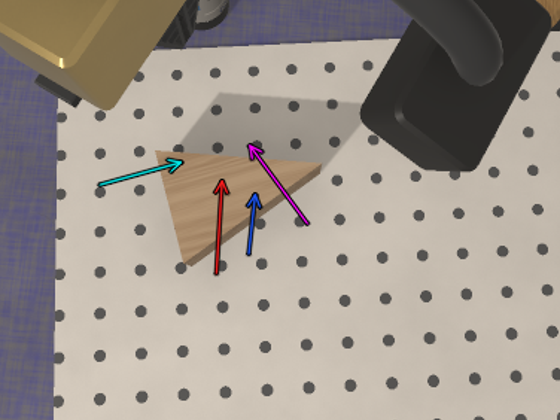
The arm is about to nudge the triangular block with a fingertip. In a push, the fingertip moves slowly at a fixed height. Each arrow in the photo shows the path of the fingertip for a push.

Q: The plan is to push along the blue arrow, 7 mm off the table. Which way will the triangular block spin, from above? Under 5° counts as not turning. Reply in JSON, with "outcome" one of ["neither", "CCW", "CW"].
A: {"outcome": "CCW"}
